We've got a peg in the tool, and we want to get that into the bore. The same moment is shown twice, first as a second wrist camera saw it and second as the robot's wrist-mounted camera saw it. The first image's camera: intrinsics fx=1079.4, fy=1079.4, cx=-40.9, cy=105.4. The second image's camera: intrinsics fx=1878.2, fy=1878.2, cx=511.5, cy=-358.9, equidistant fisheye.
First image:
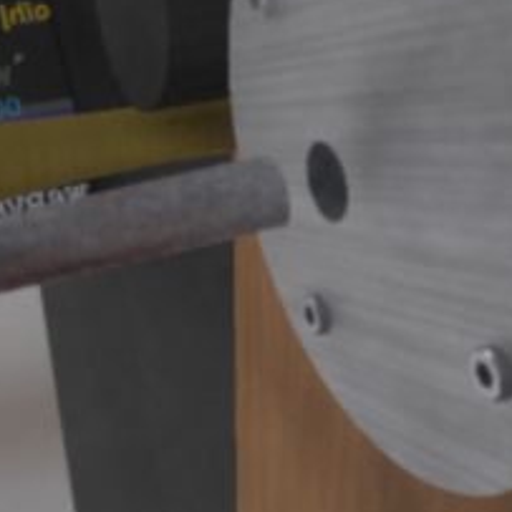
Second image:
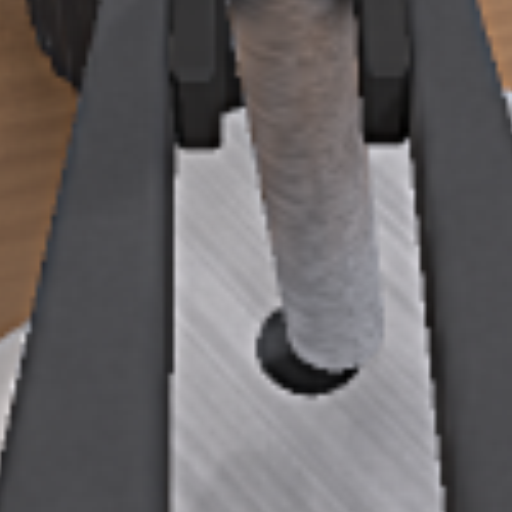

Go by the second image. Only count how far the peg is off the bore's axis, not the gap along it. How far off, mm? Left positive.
-2.0 mm

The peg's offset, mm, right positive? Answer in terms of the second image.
2.0 mm

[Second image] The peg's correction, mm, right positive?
-2.0 mm

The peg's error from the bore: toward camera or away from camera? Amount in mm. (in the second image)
Toward camera, 1.8 mm.

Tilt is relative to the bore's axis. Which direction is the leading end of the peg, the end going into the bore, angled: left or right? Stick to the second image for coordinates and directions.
right

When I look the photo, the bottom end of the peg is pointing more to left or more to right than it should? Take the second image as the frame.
right
